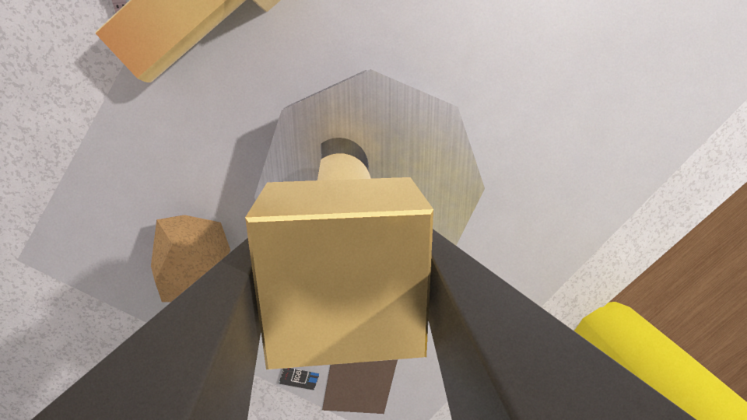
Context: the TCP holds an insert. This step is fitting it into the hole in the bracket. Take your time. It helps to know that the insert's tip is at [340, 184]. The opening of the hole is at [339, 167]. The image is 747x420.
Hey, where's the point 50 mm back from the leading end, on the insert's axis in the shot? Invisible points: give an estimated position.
[341, 214]

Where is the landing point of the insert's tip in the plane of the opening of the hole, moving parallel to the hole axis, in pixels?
[339, 173]

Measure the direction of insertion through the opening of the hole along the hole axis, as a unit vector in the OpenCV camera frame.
[-0.10, -0.34, 0.94]

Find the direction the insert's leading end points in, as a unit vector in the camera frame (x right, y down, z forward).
[-0.10, -0.34, 0.94]

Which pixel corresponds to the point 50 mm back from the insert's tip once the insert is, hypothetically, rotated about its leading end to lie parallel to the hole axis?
[341, 214]

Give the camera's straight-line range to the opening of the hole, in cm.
24.1 cm

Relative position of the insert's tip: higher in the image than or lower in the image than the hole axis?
Lower

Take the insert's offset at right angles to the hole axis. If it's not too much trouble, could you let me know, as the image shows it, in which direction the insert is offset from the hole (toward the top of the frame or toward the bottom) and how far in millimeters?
Toward the bottom of the frame, 4.4 mm

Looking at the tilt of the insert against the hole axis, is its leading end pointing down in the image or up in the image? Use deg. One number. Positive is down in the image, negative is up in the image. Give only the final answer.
0
